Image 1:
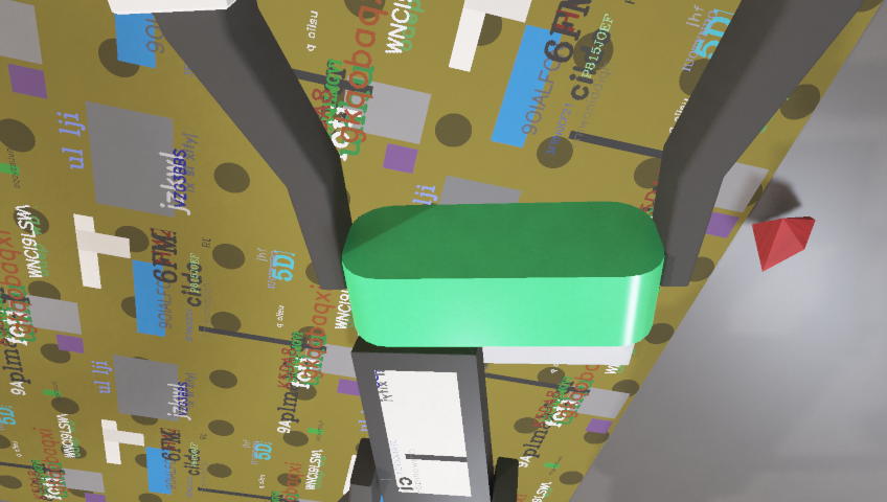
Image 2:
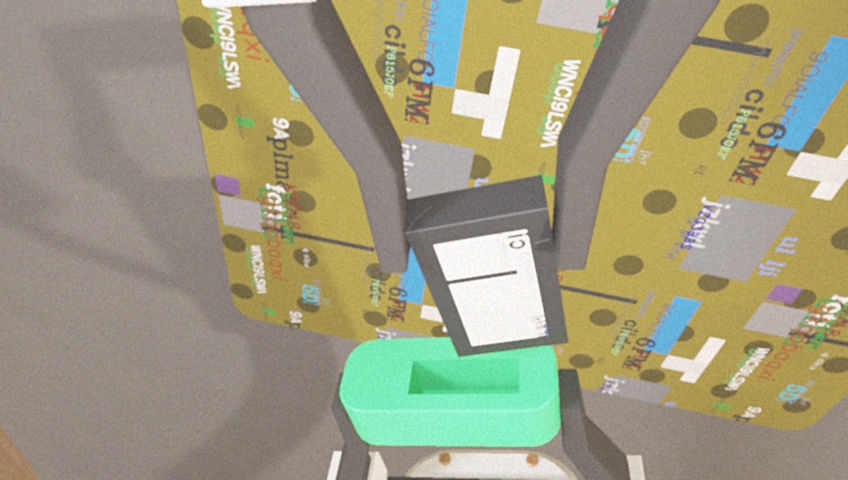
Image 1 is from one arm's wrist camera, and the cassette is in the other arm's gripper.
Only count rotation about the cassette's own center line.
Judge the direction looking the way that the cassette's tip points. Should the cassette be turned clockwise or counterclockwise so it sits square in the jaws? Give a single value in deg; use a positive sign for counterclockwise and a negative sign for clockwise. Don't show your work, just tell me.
-3
